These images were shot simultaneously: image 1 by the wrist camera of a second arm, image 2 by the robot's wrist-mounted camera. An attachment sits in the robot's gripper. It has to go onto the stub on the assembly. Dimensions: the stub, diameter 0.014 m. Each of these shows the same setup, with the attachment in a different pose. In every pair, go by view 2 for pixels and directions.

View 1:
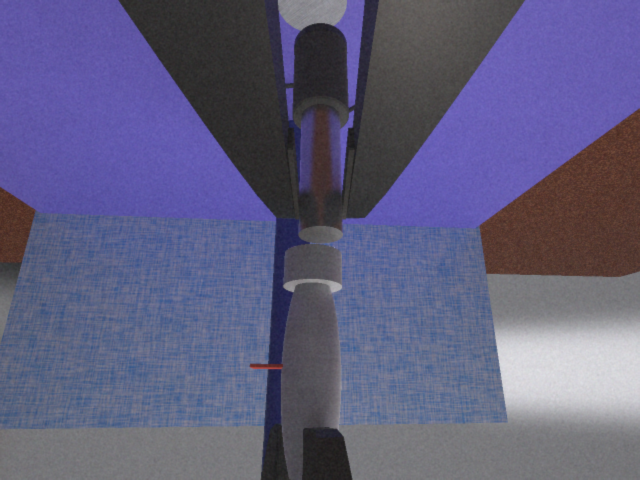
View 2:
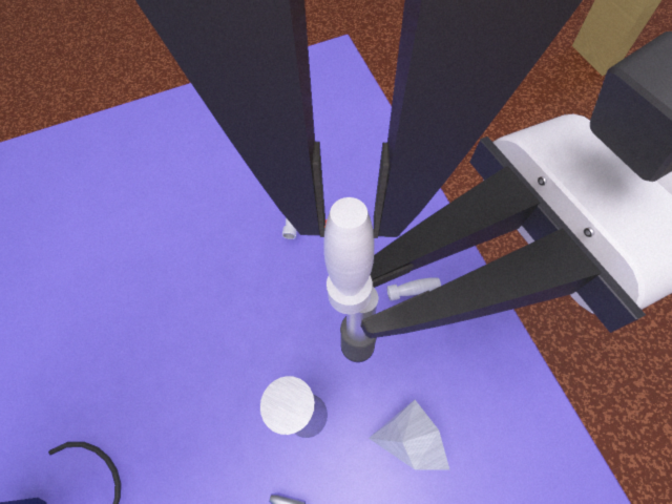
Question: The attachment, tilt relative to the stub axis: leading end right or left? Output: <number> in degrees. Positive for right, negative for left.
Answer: 1

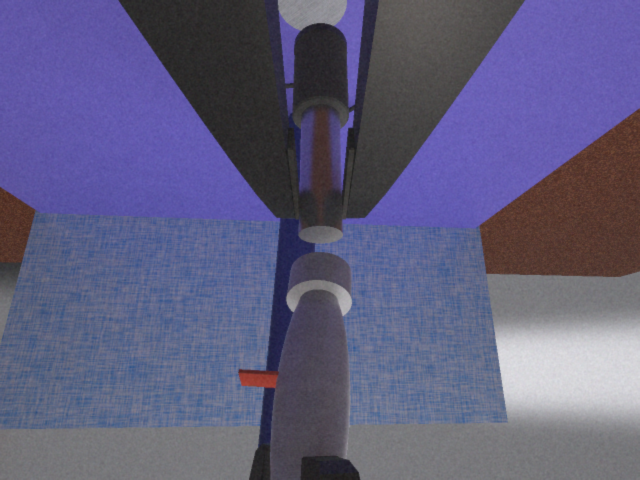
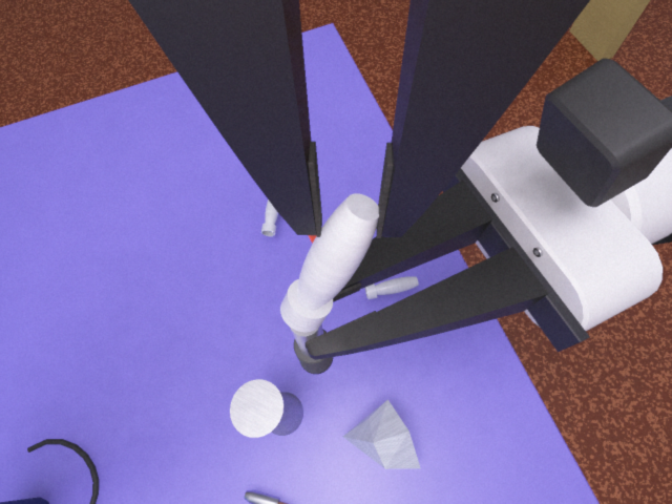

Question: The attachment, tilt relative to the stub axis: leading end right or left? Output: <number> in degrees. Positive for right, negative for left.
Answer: -25
